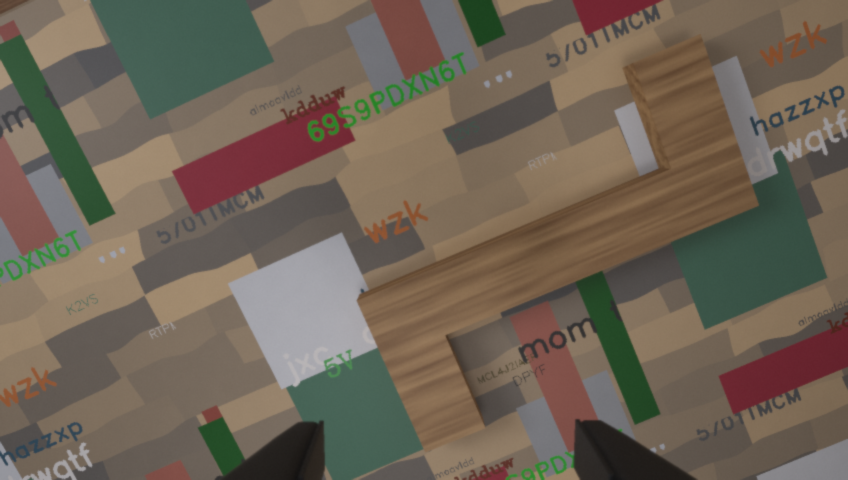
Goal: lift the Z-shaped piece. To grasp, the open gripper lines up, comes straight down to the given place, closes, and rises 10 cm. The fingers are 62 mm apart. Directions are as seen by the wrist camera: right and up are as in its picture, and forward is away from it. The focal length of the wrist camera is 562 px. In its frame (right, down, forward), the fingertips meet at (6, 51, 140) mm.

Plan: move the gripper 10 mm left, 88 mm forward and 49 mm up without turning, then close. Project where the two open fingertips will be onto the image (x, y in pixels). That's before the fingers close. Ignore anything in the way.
(338, 244) and (491, 243)

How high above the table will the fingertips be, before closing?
5 mm

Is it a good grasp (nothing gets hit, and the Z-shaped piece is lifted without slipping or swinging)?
No.

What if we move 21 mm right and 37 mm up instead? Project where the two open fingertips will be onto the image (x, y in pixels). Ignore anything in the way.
(411, 295) and (660, 294)
